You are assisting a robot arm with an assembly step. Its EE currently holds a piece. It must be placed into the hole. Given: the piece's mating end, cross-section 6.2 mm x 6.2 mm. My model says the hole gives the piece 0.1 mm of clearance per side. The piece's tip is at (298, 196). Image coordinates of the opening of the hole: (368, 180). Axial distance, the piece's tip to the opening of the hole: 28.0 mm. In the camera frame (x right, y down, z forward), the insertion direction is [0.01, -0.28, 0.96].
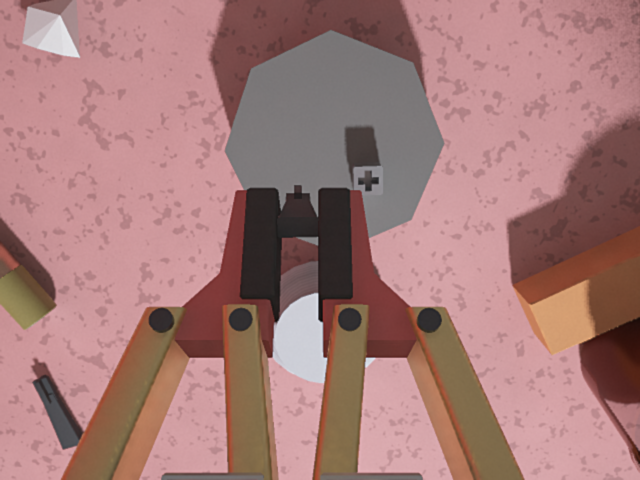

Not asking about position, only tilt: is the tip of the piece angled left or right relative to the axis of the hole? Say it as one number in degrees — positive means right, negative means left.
-2.5

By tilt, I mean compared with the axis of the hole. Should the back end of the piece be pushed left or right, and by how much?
Left, 2.5°

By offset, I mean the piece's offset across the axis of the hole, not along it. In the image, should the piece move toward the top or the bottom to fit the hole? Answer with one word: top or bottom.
bottom

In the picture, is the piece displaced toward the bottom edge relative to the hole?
No

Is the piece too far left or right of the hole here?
left

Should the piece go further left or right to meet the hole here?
right

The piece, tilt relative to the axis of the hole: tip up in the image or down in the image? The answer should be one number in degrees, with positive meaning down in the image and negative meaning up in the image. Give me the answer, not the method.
0.1
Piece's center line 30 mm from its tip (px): (298, 225)
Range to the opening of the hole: 17.9 cm
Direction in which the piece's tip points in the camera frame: [-0.04, -0.28, 0.96]
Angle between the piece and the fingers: 48.0°
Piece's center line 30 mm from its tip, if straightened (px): (291, 225)
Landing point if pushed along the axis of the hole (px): (301, 178)
